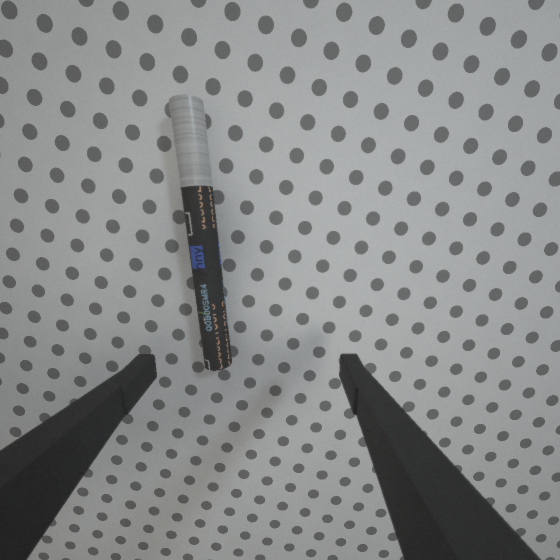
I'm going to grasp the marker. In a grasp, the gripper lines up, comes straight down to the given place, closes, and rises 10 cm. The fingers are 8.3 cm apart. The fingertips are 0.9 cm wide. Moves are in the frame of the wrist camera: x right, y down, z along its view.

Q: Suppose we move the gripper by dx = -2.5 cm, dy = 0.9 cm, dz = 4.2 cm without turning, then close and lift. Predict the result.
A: It's held firmly, and lifts cleanly.

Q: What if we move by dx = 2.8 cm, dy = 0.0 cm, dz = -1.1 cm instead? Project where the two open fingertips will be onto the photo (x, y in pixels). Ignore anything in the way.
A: (213, 373) and (413, 373)

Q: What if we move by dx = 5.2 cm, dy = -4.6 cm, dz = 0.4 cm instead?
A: (270, 266) and (447, 265)
